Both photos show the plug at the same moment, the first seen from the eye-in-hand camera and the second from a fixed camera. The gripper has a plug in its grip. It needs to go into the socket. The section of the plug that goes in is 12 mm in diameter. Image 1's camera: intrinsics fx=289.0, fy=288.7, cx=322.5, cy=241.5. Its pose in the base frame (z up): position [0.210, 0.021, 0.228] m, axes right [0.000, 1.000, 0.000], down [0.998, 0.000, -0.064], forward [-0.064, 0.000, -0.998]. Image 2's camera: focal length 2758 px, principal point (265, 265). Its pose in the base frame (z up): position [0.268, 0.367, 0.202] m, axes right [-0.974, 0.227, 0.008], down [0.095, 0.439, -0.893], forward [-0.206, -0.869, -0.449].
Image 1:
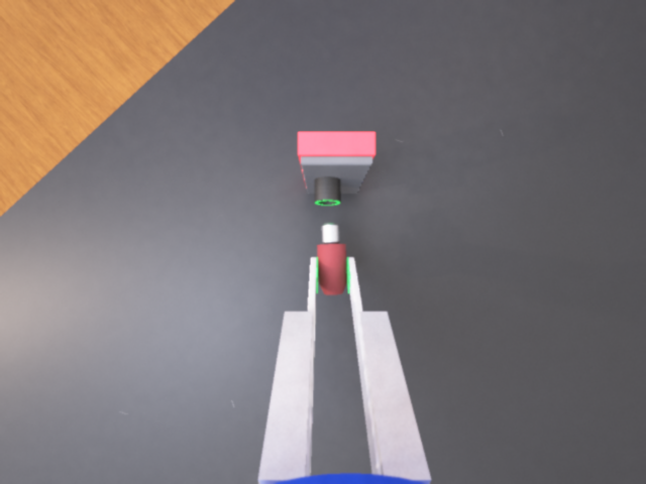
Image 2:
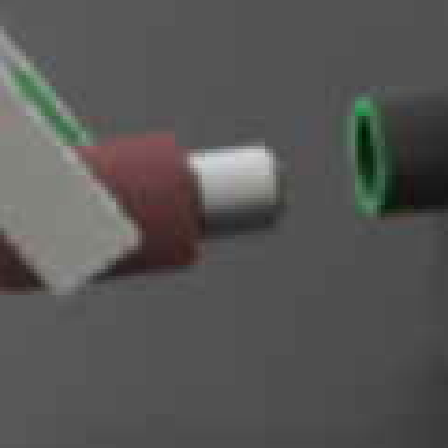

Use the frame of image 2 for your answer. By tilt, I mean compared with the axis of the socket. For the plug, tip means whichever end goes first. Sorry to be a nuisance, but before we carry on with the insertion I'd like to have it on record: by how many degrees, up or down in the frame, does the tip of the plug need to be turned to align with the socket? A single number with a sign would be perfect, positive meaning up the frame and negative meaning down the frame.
-3°

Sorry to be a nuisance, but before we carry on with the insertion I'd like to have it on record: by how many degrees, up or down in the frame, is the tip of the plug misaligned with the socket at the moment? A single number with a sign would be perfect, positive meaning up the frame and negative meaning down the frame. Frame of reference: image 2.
+3°

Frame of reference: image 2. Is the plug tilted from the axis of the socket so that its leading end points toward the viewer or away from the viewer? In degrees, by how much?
away, 1°

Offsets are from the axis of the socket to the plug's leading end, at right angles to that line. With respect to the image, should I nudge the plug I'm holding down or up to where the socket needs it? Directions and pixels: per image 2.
up

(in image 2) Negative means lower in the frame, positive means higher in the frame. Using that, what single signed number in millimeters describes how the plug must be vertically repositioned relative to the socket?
+3.3 mm

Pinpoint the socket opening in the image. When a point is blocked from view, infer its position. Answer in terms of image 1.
(327, 202)

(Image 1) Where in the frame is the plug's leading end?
(330, 223)

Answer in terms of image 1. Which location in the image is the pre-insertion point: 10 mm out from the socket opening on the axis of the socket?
(327, 217)

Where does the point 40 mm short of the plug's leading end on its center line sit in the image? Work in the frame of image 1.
(333, 283)

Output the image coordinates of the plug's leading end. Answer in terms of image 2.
(278, 187)

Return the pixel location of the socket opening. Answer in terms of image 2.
(366, 155)

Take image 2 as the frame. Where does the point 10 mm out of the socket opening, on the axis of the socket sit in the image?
(298, 162)

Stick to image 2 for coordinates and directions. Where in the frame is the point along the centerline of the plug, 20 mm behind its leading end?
(139, 206)

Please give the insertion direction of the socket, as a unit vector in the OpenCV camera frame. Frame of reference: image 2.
[0.97, -0.09, 0.21]

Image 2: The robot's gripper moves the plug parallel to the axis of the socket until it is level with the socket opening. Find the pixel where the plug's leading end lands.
(369, 178)

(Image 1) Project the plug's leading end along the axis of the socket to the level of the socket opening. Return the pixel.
(330, 203)
